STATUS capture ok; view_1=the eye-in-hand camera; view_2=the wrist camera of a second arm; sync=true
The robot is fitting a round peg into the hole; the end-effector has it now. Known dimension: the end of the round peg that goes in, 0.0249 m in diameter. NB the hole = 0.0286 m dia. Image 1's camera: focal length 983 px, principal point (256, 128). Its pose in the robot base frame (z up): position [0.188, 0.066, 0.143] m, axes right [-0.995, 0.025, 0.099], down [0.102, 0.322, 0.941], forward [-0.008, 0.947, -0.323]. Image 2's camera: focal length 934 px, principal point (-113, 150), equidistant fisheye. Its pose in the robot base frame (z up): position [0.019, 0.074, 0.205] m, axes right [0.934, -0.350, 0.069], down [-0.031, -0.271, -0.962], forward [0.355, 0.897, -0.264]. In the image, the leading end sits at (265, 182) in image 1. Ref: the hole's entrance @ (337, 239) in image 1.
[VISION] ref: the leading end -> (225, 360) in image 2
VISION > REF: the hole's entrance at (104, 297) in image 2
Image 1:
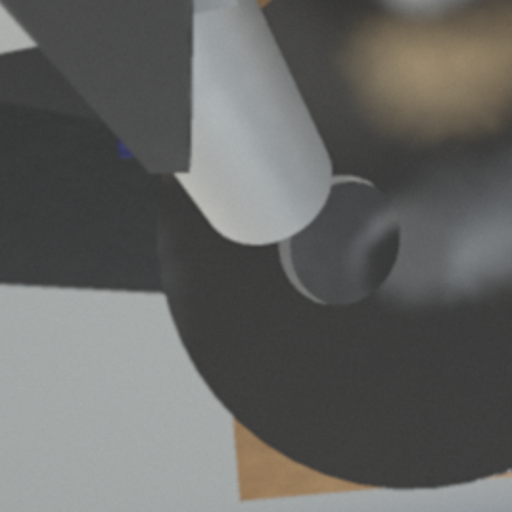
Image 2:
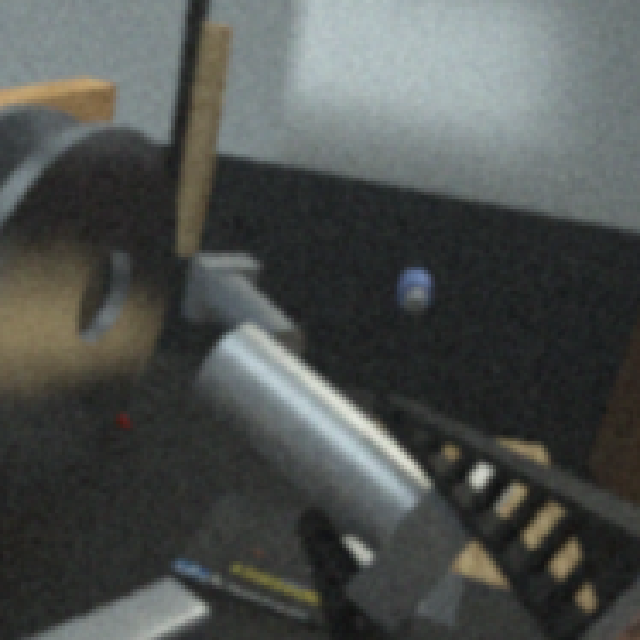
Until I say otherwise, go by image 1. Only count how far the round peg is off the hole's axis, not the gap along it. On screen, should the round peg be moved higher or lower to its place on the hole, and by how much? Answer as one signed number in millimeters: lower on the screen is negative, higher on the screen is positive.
-4.6 mm
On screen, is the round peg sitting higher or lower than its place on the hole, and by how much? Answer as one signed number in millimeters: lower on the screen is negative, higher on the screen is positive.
+4.6 mm
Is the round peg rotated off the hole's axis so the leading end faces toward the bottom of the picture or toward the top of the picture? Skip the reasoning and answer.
Down
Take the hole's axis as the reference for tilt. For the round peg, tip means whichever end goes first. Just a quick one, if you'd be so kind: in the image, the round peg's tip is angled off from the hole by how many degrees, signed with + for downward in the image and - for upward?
+18.2°
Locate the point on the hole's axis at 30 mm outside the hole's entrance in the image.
(281, 215)
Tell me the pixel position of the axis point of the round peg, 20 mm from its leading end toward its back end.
(231, 124)
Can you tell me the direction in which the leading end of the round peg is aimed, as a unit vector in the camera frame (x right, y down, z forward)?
[0.29, 0.52, 0.80]
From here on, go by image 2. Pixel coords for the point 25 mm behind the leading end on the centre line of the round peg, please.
(292, 417)
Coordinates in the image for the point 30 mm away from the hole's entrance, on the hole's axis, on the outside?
(193, 330)
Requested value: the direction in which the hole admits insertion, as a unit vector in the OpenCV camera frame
[-0.71, -0.23, 0.67]
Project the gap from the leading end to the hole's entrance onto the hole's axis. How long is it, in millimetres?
42.5 mm
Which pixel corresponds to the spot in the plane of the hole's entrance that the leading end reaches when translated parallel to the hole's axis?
(97, 310)
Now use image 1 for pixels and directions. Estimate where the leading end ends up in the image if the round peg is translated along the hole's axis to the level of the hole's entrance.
(349, 221)
